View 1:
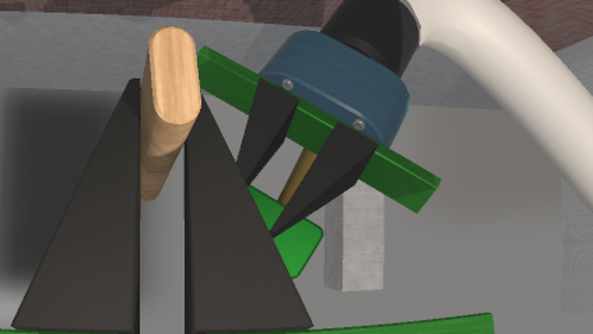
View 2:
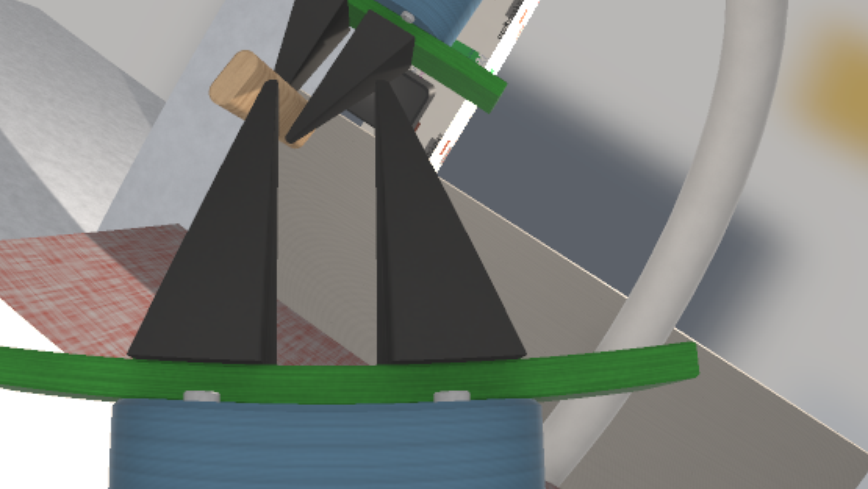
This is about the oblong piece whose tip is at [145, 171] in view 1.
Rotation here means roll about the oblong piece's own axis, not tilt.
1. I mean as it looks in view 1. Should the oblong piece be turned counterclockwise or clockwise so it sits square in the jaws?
clockwise
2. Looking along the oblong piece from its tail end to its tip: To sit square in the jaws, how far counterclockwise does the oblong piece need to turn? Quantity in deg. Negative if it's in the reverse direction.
-5
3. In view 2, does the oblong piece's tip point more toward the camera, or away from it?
toward
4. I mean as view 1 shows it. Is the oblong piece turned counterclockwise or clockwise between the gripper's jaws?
counterclockwise
